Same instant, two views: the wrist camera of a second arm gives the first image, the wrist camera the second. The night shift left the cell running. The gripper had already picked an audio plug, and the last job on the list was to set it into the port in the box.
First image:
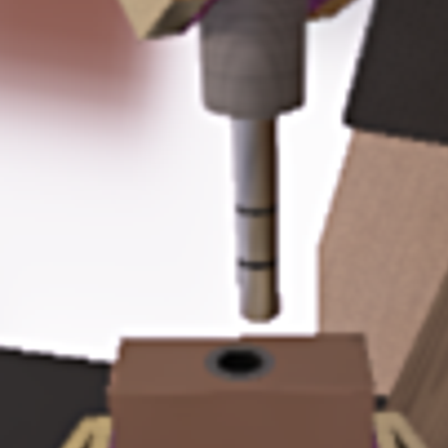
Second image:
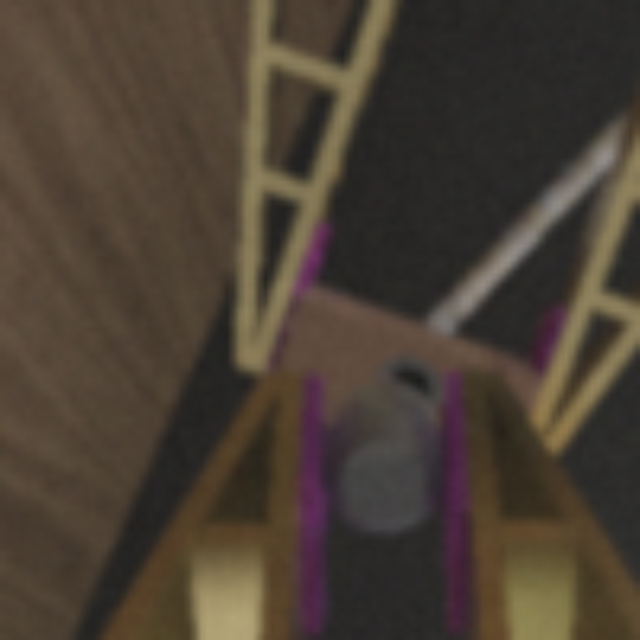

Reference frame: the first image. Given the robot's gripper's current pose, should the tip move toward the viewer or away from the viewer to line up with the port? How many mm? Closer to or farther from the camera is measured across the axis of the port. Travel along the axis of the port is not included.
toward, 1 mm
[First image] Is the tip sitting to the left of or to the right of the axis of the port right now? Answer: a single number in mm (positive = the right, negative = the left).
3
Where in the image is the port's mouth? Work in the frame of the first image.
(239, 362)
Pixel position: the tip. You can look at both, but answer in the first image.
(260, 318)
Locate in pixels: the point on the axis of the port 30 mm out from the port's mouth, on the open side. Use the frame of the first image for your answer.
(235, 158)
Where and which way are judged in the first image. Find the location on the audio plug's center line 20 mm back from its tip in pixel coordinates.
(256, 180)
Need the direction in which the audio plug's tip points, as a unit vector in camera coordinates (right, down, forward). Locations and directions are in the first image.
[0.00, 0.82, 0.57]
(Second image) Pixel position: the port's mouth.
(406, 391)
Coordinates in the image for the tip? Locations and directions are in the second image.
(383, 396)
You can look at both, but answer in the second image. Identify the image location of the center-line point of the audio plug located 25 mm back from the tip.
(383, 427)
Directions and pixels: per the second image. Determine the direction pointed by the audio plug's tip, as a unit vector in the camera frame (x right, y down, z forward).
[-0.03, -0.19, 0.98]
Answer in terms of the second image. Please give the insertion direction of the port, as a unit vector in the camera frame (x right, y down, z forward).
[-0.02, -0.16, 0.99]
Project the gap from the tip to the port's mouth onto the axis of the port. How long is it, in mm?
6 mm
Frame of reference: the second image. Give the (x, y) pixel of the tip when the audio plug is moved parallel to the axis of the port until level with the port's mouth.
(384, 390)
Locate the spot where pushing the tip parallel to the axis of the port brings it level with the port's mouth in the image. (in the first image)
(260, 358)
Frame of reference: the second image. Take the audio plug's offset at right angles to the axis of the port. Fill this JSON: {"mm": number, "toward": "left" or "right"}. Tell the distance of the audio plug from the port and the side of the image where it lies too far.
{"mm": 3, "toward": "left"}
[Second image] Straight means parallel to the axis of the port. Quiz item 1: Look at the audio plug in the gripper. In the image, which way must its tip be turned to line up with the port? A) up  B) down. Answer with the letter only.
B
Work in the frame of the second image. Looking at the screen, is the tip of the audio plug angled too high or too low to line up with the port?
Too high
